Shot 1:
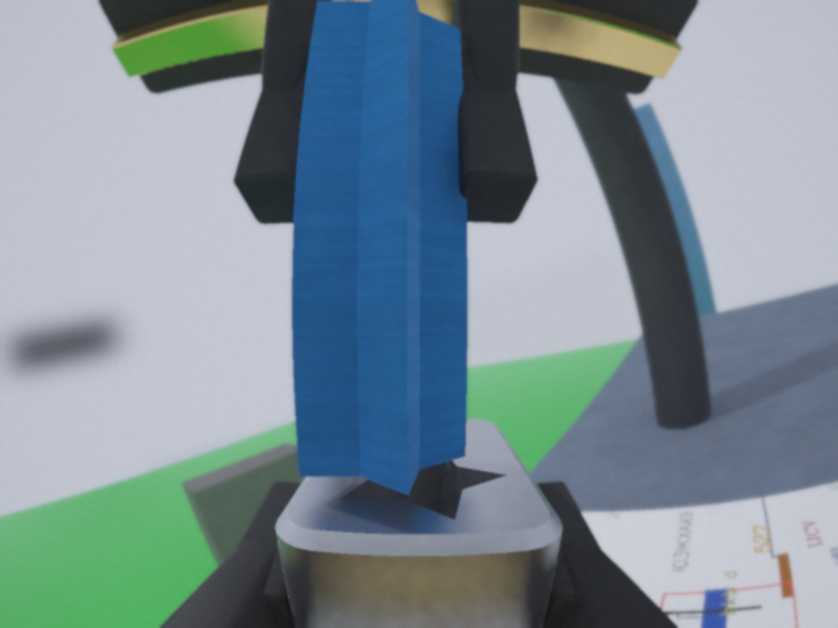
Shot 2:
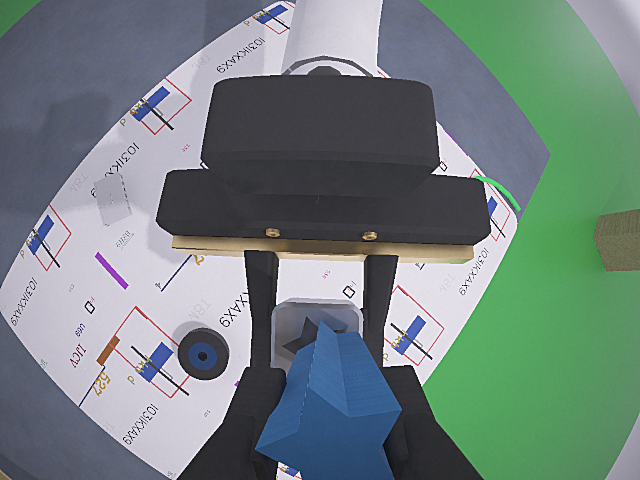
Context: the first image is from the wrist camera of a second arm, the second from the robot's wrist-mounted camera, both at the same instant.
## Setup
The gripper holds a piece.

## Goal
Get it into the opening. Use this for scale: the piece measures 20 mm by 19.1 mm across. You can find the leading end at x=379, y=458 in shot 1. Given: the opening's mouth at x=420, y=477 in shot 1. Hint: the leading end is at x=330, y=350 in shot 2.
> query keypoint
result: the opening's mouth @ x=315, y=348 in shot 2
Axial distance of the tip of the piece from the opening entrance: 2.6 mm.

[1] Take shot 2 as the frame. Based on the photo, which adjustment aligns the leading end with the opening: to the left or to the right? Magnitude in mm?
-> 4.9 mm left

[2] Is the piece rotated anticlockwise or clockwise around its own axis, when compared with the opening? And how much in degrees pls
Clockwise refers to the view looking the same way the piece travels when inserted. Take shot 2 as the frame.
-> 3° anticlockwise

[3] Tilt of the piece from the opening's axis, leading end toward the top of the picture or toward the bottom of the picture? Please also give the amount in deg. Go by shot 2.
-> 0°

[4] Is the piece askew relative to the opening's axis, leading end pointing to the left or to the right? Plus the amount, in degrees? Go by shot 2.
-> 0°

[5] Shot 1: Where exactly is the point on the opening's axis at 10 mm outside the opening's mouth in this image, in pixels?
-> x=420, y=400

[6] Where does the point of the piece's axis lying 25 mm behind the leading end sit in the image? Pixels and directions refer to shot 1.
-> x=377, y=250

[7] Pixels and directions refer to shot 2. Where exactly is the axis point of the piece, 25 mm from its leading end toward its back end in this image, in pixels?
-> x=331, y=376

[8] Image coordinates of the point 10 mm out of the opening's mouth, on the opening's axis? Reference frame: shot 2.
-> x=314, y=356

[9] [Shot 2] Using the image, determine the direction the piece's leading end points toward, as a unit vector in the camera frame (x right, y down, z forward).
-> [0.03, 0.12, 0.99]

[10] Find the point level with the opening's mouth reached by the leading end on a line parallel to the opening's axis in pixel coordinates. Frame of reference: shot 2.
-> x=330, y=348

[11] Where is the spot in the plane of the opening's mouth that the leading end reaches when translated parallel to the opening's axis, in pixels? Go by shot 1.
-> x=380, y=476

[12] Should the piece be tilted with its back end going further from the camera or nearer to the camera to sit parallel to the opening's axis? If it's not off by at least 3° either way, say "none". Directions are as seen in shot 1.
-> none
